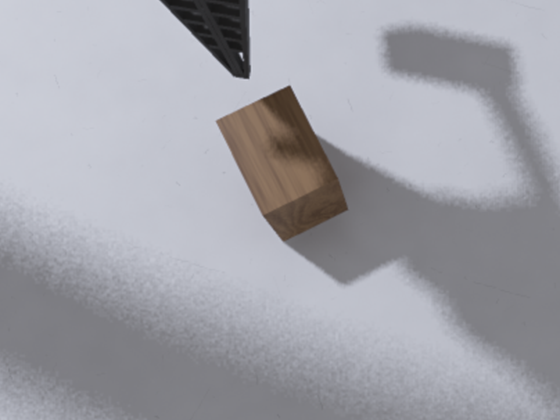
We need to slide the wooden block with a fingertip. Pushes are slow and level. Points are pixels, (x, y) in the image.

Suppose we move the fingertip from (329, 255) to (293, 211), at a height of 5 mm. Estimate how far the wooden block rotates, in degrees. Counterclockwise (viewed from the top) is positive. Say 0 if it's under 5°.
-26
